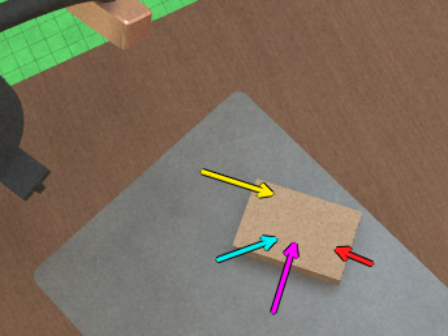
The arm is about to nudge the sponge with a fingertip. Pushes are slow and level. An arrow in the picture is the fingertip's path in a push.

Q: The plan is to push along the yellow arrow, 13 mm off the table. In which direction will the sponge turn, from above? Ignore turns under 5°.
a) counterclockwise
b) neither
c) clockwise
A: c
